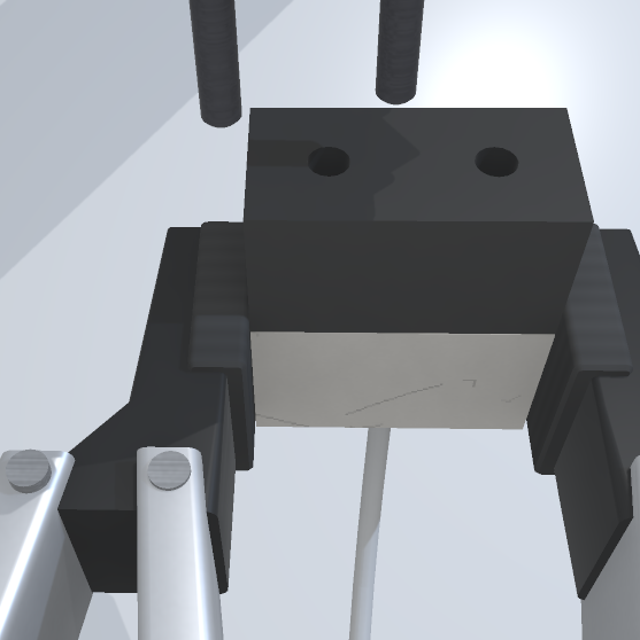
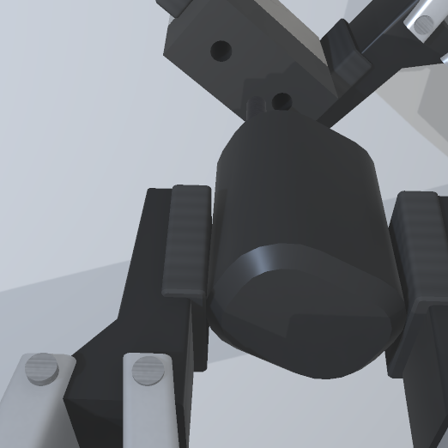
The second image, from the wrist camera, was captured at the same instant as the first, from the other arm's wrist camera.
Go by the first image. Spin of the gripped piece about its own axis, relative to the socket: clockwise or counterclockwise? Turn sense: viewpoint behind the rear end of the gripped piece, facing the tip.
counterclockwise
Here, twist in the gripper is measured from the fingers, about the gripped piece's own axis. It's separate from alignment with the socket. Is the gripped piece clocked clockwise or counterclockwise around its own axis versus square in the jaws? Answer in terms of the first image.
clockwise
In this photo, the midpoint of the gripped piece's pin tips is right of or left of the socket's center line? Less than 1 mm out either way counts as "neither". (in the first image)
left
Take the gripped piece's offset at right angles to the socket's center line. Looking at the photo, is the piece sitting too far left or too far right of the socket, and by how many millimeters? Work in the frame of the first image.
Too far left, 12 mm
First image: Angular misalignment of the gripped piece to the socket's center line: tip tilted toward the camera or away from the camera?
toward
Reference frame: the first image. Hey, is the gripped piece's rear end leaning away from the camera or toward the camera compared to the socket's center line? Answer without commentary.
away
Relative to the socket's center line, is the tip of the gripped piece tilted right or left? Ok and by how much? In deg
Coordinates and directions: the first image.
1° right
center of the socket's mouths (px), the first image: [412, 161]
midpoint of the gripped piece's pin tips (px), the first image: [309, 107]
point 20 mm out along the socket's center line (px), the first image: [431, 8]
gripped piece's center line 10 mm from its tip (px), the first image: [308, 22]
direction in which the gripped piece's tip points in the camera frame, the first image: [0.03, 0.67, 0.74]
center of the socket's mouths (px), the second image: [252, 77]
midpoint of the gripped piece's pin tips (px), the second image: [292, 122]
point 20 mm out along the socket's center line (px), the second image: [255, 114]
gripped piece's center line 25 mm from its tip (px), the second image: [296, 185]
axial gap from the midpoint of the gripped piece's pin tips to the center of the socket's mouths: 8 mm
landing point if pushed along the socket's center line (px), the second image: [289, 108]
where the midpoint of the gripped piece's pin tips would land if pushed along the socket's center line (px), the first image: [308, 162]
